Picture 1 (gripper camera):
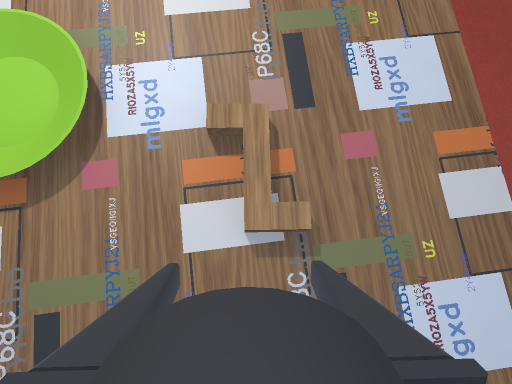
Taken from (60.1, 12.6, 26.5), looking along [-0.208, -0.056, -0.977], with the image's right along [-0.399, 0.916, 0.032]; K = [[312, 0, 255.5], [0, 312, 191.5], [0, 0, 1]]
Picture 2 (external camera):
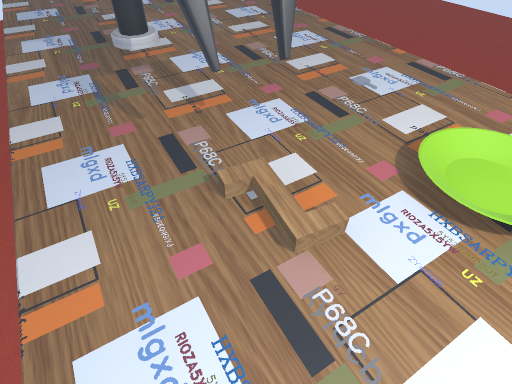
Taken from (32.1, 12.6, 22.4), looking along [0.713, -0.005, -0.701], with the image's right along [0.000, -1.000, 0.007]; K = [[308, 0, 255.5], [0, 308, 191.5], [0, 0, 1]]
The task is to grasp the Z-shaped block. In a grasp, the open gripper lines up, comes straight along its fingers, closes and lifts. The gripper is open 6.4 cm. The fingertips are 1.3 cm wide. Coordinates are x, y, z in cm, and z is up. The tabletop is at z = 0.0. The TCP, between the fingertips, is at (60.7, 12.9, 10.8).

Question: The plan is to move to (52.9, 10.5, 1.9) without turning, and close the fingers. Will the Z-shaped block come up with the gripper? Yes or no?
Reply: Yes
